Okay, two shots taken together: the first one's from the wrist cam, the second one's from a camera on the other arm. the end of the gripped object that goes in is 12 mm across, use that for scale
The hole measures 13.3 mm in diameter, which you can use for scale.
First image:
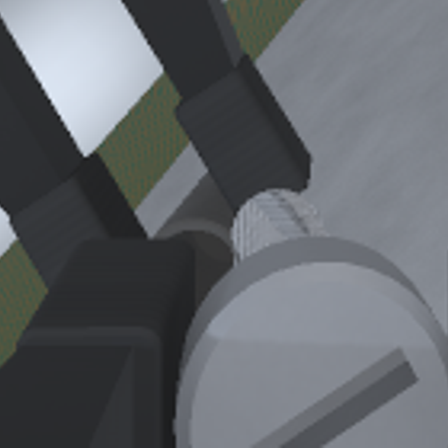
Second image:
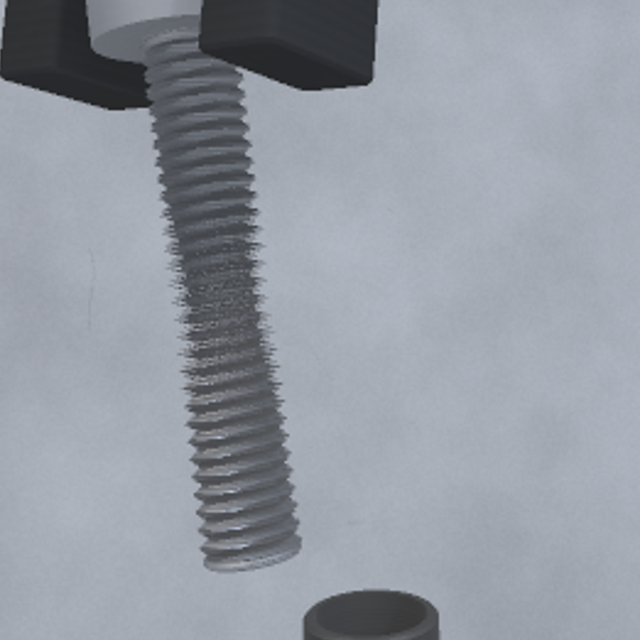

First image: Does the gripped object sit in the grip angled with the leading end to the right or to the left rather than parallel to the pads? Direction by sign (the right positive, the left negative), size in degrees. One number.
-7.2
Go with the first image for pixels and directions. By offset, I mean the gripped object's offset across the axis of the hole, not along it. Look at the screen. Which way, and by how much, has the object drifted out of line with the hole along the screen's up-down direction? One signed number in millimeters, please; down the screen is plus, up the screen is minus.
-7.3 mm
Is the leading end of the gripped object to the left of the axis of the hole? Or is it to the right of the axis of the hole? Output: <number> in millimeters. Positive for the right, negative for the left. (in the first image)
11.7
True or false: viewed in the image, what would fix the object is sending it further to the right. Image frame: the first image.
False
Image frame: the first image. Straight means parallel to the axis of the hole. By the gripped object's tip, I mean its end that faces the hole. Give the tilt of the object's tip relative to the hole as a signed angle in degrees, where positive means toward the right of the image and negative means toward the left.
-7.6°
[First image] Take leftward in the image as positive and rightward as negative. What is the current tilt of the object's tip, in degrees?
7.6°
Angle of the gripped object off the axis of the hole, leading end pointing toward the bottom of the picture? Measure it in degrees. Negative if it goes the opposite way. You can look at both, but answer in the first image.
0.6
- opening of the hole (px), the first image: (192, 282)
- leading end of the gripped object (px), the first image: (277, 235)
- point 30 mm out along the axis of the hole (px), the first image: (153, 347)
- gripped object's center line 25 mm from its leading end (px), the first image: (287, 278)
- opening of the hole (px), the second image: (371, 613)
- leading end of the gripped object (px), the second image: (253, 557)
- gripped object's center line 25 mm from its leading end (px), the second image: (227, 346)
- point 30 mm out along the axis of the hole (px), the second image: (367, 358)
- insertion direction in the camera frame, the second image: [0.01, 1.00, 0.01]
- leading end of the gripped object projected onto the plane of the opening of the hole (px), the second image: (254, 614)
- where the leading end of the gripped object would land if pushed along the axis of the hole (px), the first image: (281, 224)
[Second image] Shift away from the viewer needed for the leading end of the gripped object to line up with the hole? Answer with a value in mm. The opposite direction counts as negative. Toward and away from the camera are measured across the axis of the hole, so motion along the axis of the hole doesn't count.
-1.7
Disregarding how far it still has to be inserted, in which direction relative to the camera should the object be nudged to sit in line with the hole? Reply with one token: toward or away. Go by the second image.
toward
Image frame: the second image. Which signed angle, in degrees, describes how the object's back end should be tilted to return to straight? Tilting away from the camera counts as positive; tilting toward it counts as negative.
-4.3°
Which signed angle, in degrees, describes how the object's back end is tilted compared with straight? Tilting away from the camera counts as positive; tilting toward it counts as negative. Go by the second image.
+4.3°
